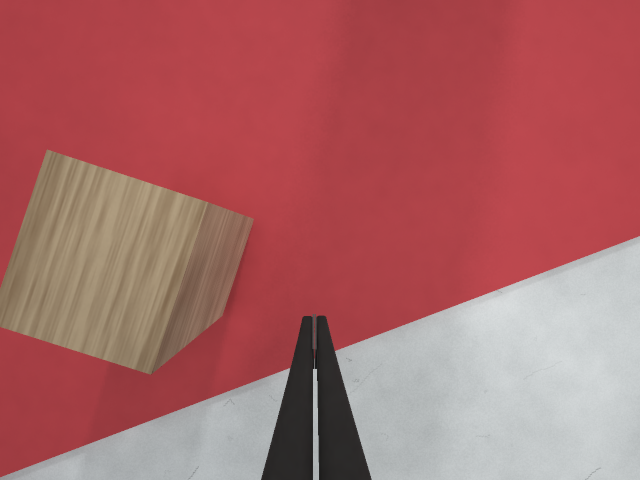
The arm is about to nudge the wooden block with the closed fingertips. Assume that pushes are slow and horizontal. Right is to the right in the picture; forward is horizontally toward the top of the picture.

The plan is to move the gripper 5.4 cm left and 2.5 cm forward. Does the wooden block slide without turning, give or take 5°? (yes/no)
yes

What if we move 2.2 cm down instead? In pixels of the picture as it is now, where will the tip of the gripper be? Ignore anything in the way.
(314, 311)

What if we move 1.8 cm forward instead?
(314, 277)

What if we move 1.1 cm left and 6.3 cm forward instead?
(284, 161)

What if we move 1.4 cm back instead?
(314, 358)
